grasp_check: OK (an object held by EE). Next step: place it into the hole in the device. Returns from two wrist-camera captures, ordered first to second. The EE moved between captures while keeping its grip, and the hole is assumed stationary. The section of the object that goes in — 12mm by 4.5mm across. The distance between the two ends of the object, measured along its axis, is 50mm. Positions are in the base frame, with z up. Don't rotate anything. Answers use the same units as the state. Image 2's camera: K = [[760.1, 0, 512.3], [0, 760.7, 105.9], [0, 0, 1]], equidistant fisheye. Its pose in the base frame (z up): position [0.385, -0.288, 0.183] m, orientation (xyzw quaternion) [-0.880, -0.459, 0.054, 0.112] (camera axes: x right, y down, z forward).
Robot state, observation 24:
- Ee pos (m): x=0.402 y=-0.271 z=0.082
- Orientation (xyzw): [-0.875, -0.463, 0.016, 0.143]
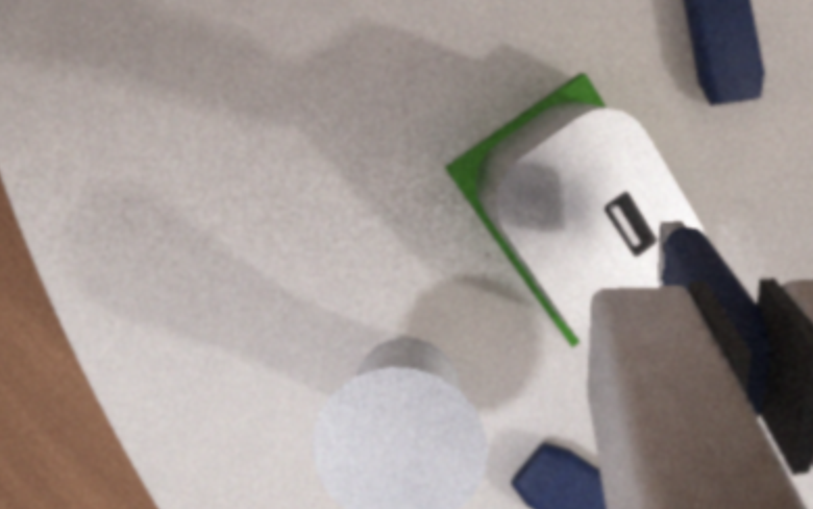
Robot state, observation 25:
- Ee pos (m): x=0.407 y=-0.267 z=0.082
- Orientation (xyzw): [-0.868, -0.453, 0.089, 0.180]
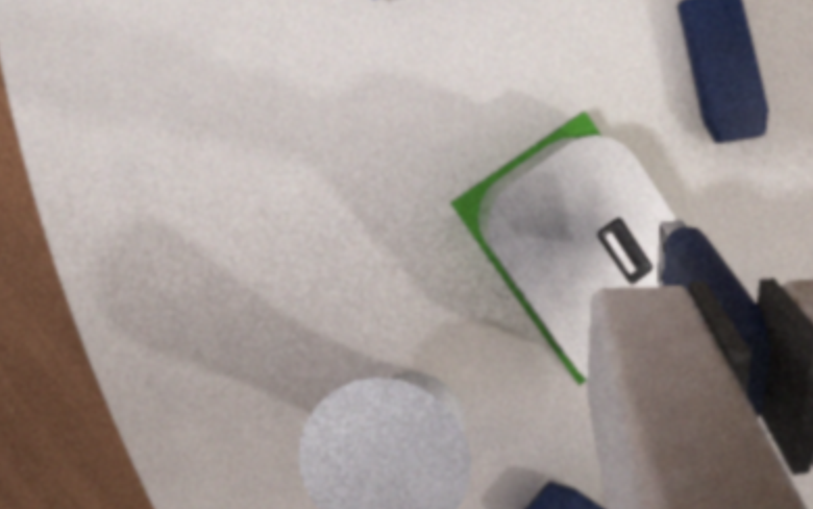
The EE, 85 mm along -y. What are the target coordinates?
x=0.407 y=-0.352 z=0.082
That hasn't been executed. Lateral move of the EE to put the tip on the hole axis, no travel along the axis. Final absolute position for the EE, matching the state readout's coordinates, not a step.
x=0.407 y=-0.271 z=0.082
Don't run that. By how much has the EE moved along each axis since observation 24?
x=0.005 y=0.004 z=0.000
